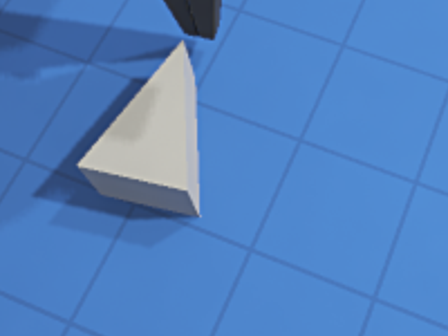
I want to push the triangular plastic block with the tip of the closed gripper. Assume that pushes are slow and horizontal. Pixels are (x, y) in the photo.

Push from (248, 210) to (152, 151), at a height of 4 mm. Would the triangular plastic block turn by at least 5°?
Yes
